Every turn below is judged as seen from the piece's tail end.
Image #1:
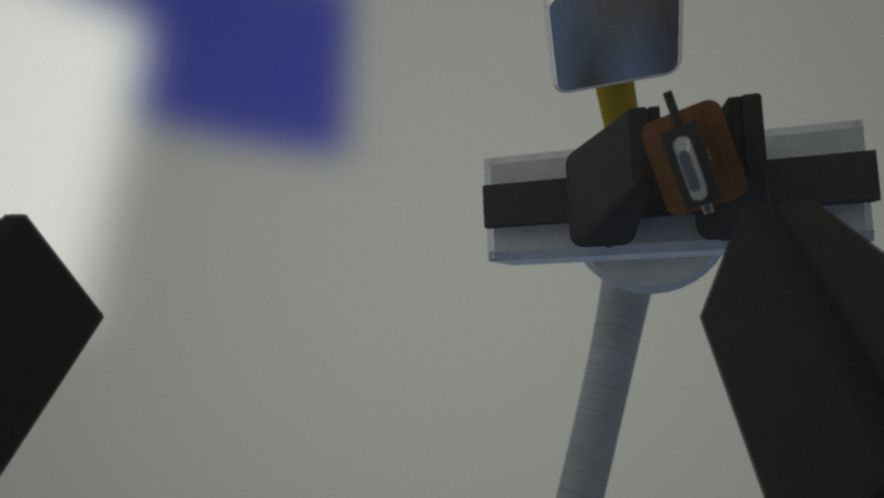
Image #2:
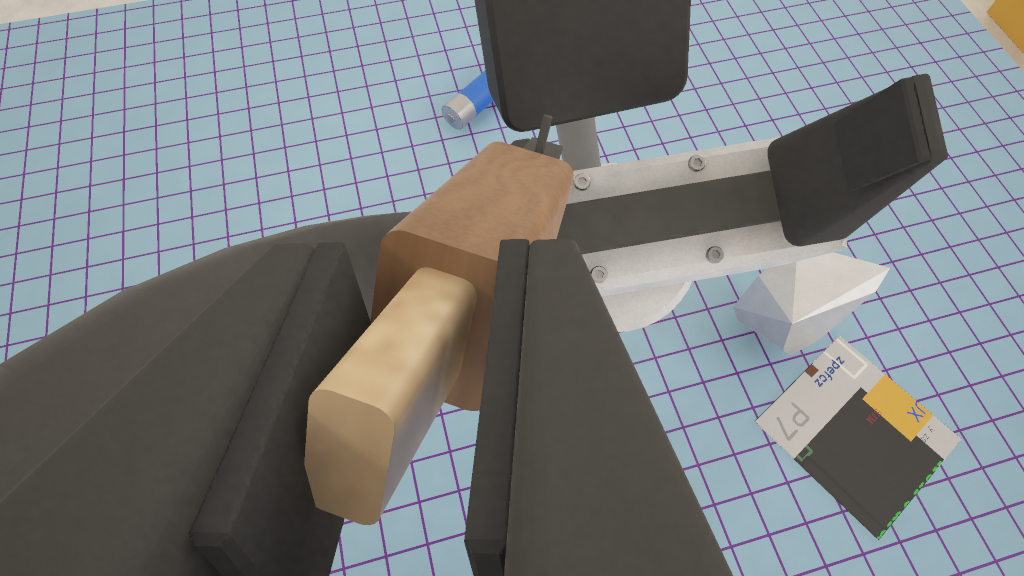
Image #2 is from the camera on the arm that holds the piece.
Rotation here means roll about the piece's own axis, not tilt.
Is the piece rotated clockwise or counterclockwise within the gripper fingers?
clockwise
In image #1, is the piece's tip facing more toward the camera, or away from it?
toward
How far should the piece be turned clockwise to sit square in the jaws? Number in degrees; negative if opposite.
-16
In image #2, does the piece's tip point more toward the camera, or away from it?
away
